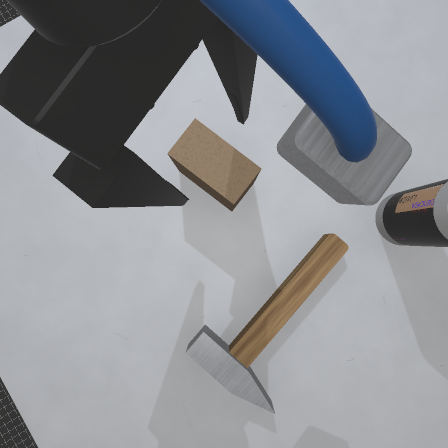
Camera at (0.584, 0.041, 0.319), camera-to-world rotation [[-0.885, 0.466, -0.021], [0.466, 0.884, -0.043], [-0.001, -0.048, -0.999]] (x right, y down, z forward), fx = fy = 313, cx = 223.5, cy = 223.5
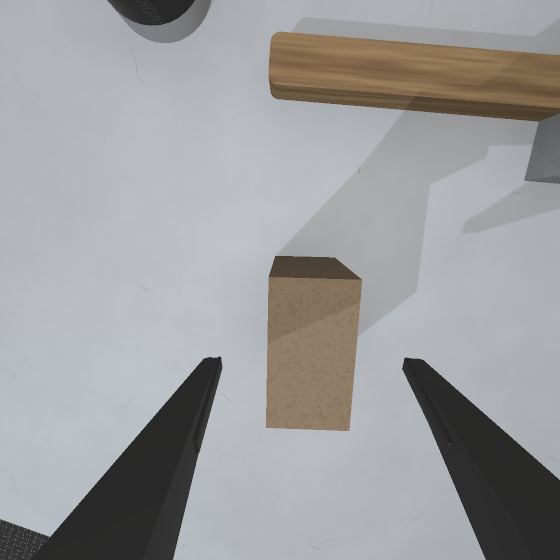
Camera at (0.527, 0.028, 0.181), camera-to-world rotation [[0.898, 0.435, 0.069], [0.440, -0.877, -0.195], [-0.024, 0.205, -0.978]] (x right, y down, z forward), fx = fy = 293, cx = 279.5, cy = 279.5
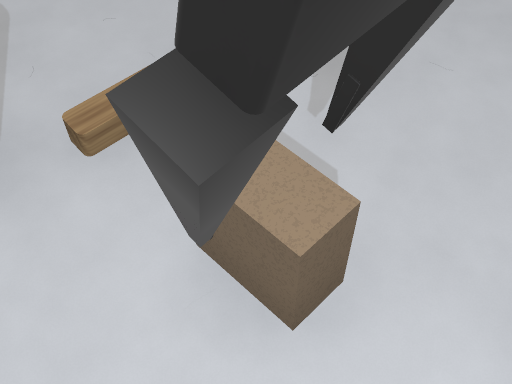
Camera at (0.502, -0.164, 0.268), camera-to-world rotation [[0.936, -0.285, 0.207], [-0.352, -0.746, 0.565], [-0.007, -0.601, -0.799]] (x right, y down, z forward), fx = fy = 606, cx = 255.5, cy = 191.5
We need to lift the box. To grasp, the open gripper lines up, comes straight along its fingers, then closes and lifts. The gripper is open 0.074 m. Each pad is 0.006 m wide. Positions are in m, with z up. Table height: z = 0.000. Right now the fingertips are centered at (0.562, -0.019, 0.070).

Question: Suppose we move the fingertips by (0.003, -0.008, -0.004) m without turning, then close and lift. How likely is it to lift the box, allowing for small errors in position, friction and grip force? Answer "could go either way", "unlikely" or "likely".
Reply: could go either way

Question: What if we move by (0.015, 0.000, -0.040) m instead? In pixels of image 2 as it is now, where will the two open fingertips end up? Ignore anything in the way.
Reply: (262, 338) and (398, 338)

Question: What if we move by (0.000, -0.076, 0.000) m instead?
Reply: (156, 496) and (316, 499)

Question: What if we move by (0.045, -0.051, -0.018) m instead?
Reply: (268, 461) and (412, 463)

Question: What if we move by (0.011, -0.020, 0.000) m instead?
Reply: (225, 410) and (400, 412)
